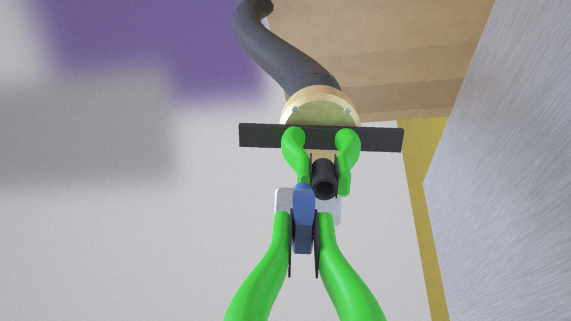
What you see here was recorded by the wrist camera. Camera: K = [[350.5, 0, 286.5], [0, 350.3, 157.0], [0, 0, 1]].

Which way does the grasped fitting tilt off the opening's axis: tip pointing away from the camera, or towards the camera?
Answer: Towards
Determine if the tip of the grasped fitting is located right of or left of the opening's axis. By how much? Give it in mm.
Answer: 10.7 mm left
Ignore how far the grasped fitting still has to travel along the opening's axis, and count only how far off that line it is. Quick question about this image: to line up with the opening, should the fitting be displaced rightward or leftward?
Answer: It should be displaced rightward.
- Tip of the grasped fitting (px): [302, 188]
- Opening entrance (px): [324, 189]
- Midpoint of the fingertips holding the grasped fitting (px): [303, 223]
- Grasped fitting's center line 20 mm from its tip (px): [302, 213]
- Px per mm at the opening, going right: 2.1
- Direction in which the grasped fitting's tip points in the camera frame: [0.03, -0.45, 0.89]
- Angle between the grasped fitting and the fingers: 0°
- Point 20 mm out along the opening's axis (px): [326, 212]
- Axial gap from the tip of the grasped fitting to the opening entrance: 0.6 mm
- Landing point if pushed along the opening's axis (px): [302, 188]
